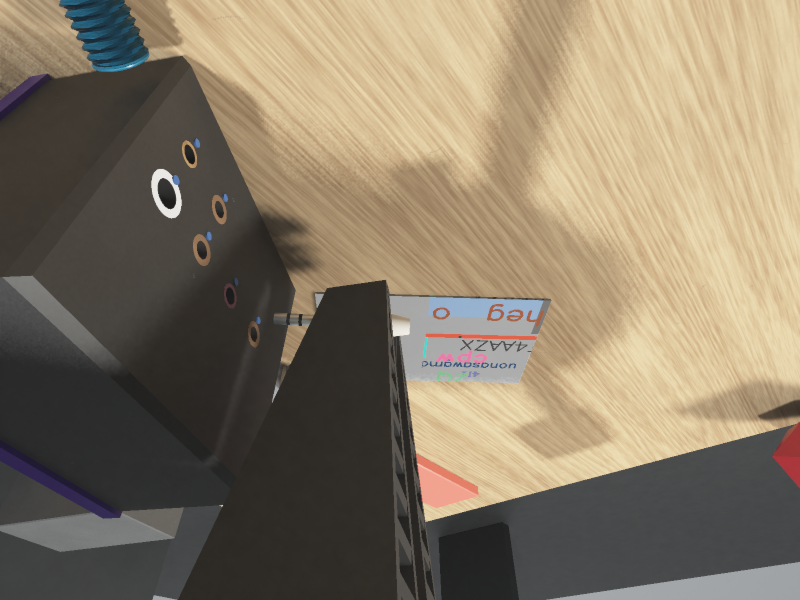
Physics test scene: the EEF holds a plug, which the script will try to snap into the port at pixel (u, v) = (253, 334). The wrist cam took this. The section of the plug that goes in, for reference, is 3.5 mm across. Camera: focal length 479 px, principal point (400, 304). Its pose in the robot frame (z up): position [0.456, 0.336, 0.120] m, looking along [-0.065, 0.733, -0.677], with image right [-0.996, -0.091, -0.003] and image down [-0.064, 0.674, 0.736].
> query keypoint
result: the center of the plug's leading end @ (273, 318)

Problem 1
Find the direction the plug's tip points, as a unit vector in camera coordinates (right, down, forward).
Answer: [-1.00, -0.06, -0.02]

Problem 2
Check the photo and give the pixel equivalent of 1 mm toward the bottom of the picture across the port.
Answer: 3.7

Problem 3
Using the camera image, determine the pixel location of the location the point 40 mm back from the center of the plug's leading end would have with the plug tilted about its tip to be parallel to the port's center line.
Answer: (407, 303)

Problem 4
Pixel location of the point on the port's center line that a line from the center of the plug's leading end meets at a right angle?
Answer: (258, 333)

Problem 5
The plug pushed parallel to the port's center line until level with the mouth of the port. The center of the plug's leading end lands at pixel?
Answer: (268, 318)

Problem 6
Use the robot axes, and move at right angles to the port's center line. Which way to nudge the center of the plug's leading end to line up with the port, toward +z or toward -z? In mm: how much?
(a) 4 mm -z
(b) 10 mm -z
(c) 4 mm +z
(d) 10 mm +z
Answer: d

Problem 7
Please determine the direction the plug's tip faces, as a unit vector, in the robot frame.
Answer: [1.00, 0.04, -0.03]

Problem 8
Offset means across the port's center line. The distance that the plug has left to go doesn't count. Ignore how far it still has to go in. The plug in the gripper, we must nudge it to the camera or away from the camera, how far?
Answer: To the camera, 11 mm.

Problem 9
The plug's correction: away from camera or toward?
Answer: Toward the camera.

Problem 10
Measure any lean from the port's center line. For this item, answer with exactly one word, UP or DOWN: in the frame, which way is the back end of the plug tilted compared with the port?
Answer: DOWN

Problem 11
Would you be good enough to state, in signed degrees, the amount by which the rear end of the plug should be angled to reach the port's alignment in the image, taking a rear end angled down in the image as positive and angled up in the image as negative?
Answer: -9.6°

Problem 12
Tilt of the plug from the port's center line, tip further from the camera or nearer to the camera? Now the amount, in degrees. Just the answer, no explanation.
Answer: Nearer, 8.2 deg

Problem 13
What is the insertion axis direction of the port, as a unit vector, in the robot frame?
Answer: [0.97, 0.25, 0.00]

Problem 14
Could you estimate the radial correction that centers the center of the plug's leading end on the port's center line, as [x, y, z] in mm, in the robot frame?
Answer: [1.4, -5.5, 10.4]

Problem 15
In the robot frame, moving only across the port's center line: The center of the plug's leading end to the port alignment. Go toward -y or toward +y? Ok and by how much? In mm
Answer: -y, 6 mm

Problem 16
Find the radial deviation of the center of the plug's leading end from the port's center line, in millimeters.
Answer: 12 mm
